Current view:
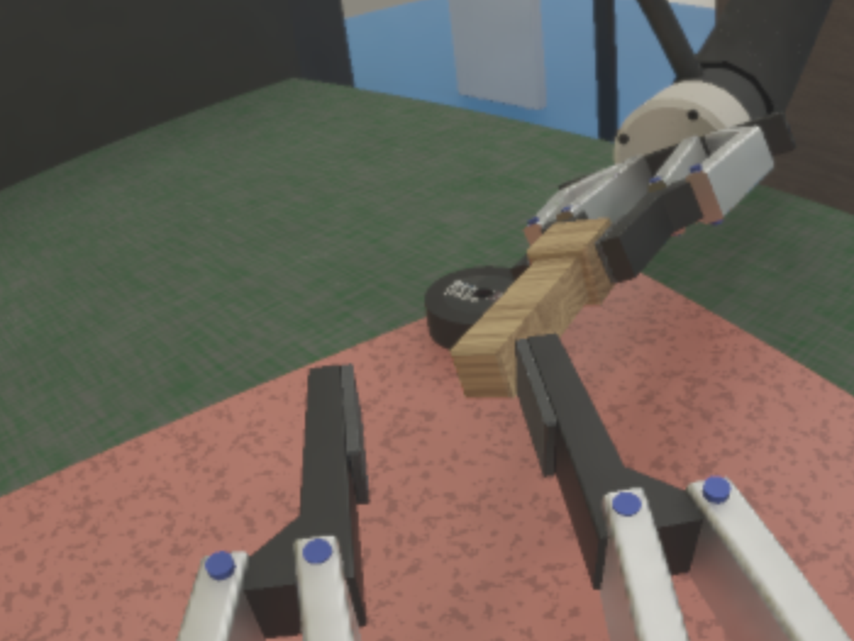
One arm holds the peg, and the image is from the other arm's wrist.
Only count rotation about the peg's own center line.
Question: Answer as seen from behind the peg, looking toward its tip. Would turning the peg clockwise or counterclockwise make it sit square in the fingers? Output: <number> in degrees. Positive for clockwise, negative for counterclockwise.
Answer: +11
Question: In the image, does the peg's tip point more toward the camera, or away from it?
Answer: Toward
